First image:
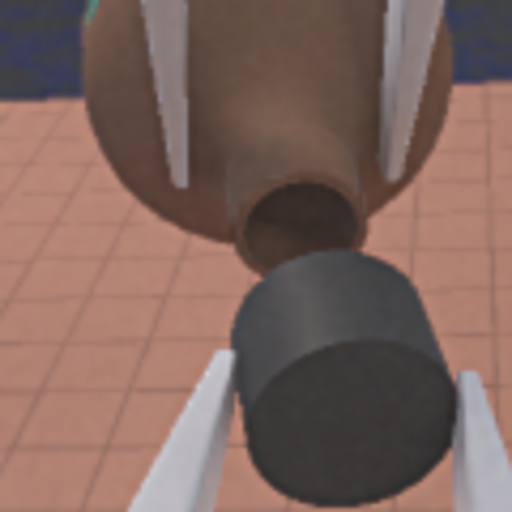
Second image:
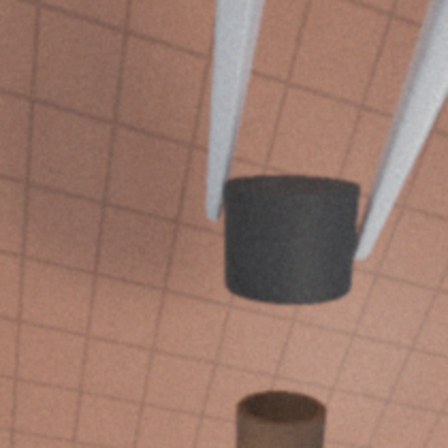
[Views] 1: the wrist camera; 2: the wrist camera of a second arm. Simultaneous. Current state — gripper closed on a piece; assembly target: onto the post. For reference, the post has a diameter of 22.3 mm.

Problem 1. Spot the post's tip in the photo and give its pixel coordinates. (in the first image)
[301, 230]

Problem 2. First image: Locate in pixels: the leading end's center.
[329, 333]

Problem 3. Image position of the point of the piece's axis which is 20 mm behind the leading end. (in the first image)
[353, 424]

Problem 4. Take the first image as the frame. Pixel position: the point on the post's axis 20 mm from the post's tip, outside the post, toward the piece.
[317, 308]

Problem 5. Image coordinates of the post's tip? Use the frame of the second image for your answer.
[281, 406]

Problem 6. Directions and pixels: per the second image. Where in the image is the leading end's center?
[287, 286]

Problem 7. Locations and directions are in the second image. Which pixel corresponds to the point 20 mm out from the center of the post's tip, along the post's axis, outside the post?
[286, 326]

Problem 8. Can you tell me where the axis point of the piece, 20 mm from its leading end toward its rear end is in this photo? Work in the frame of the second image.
[291, 187]

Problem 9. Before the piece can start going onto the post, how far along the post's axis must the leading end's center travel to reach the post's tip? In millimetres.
29.9 mm

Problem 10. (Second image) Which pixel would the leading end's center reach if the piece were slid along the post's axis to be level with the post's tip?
[280, 411]

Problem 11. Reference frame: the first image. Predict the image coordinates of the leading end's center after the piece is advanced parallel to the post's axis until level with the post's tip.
[303, 213]

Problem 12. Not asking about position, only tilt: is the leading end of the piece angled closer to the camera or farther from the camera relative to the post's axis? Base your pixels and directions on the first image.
Farther

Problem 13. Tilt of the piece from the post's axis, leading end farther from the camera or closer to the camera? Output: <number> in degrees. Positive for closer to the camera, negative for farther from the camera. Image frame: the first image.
-3.8

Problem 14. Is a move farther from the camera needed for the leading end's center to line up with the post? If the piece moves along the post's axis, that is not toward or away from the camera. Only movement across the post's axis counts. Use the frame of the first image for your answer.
Yes

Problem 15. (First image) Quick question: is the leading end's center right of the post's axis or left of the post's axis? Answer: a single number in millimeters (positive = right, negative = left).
0.9
